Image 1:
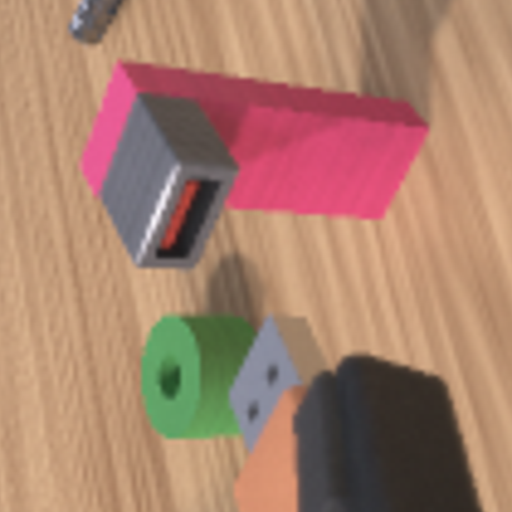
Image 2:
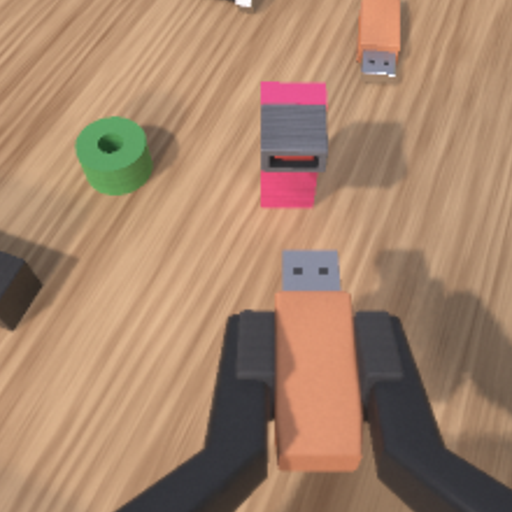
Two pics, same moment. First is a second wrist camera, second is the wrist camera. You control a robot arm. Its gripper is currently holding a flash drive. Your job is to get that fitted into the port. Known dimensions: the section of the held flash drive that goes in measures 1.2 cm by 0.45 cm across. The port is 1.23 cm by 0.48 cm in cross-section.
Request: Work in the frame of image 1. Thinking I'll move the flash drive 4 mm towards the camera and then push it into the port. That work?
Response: Not yet. That move goes the wrong way. Swing the flash drive's tail end 5 degrees right and 5 degrees away from the camera, pivoting on its tip. Move the flash drive 4 mm away from the camera. Then slide it straight in.
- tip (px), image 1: (266, 356)
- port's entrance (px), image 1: (187, 219)
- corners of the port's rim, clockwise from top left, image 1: (187, 177), (222, 180), (188, 259), (154, 257)
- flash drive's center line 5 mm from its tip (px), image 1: (280, 390)
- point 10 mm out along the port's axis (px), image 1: (218, 272)
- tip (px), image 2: (309, 255)
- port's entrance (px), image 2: (293, 162)
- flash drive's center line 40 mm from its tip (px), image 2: (317, 442)
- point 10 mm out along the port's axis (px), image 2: (294, 195)
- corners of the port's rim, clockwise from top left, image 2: (268, 155), (319, 156), (317, 168), (268, 167)
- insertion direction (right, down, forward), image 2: [0.00, -0.86, 0.51]
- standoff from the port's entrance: 27 mm
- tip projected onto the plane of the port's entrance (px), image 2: (306, 154)
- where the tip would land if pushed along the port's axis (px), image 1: (174, 198)
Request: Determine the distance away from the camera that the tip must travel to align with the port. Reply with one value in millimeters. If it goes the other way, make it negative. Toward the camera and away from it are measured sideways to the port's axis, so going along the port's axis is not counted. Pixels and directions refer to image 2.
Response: 3
